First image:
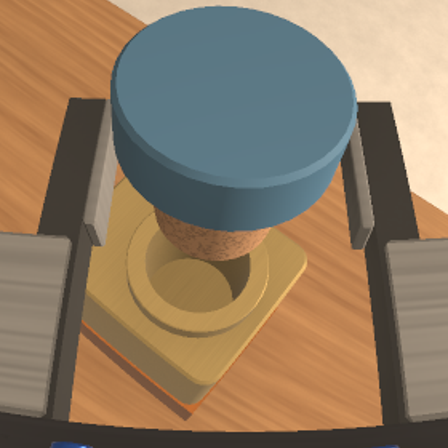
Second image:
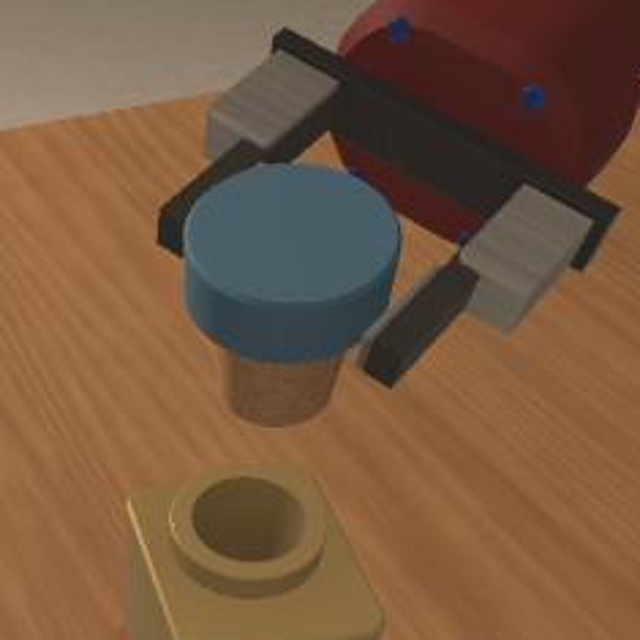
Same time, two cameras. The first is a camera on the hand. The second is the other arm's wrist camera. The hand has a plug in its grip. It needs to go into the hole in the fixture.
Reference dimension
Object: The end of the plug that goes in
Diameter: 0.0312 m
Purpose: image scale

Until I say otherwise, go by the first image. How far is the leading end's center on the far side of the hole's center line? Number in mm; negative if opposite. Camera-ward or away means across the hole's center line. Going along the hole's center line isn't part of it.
-2.3
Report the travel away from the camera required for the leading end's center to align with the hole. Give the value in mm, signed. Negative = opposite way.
2.3
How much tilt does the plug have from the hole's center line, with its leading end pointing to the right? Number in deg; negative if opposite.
2.1
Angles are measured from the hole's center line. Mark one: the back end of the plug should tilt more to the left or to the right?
right
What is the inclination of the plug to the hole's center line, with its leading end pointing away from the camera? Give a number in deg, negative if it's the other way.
-6.5
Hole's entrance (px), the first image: (198, 262)
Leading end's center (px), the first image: (213, 208)
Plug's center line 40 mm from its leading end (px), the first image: (235, 86)
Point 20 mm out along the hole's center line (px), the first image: (204, 237)
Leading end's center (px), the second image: (275, 383)
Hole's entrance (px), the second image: (248, 518)
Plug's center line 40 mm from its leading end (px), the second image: (291, 236)
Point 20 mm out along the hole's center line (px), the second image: (257, 464)
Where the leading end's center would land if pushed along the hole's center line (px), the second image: (253, 513)
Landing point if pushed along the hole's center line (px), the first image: (198, 269)
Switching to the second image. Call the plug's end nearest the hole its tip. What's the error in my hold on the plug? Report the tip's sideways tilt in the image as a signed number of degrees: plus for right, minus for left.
2.4°
